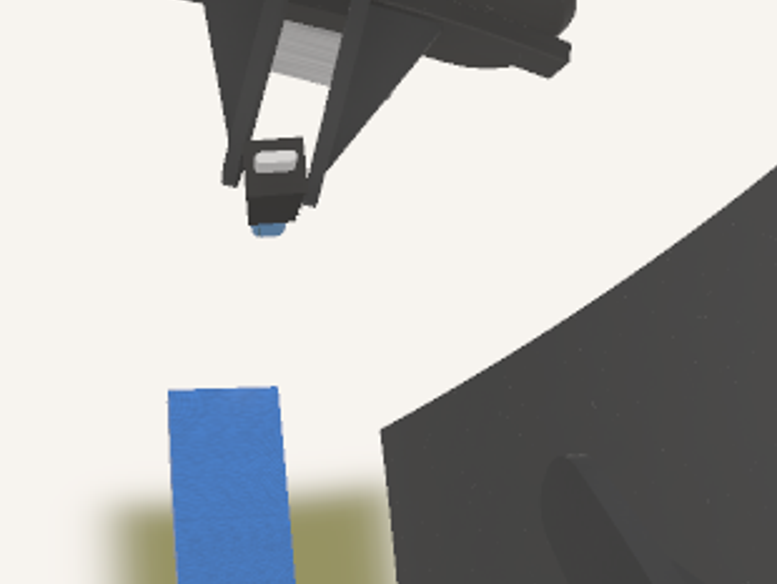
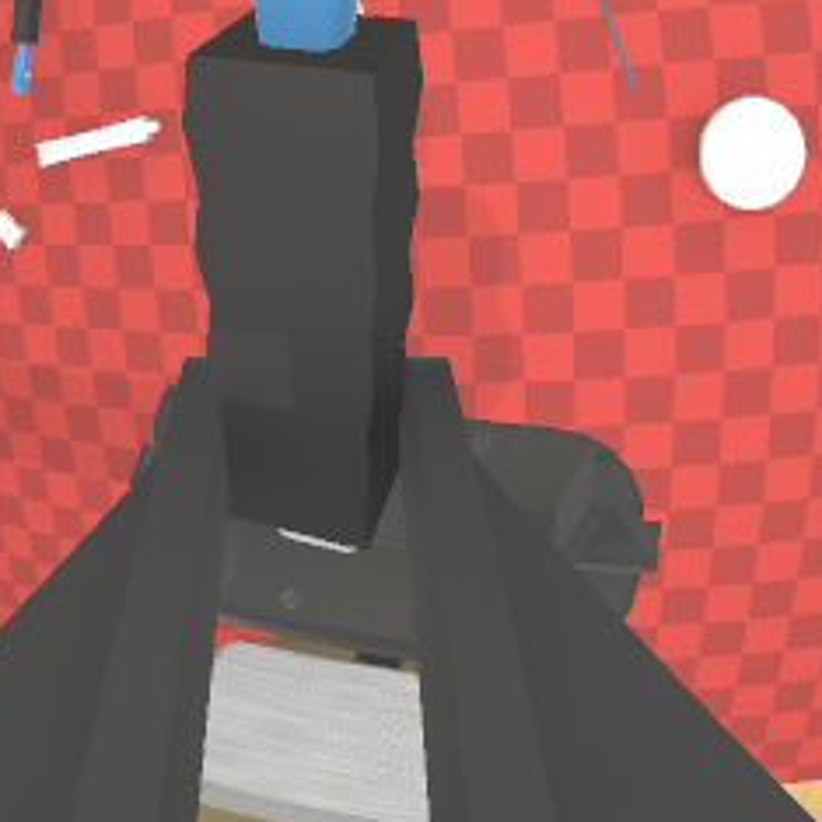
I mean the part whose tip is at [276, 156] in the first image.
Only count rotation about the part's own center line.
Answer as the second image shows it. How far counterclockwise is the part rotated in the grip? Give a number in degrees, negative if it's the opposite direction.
-19
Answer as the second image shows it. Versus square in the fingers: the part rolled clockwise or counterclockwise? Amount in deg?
19° clockwise
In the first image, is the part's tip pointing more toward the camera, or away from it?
Toward
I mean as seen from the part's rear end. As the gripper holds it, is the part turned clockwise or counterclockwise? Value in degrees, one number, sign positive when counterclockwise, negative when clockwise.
-19
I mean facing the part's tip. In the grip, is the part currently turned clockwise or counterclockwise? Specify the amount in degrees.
19° counterclockwise
